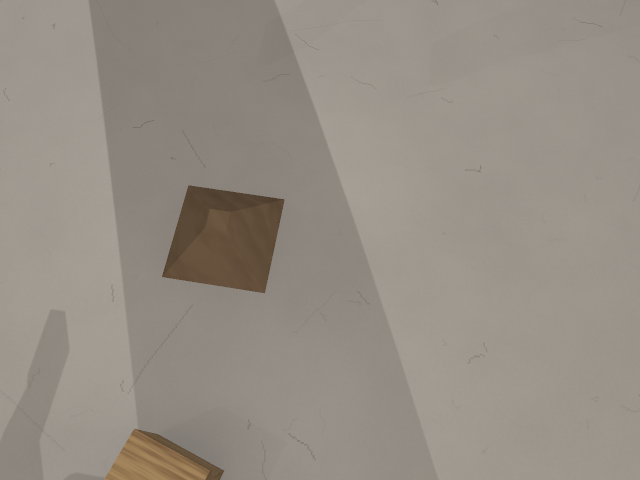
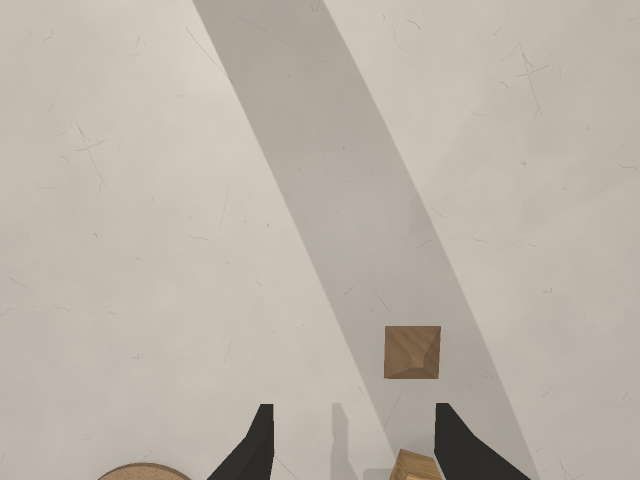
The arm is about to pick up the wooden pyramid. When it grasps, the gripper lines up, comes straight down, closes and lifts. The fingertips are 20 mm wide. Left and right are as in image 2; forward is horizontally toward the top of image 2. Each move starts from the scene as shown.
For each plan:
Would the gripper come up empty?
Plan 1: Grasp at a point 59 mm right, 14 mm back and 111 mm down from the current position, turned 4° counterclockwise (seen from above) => Yes.
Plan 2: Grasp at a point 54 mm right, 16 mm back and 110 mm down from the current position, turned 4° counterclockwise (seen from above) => Yes.
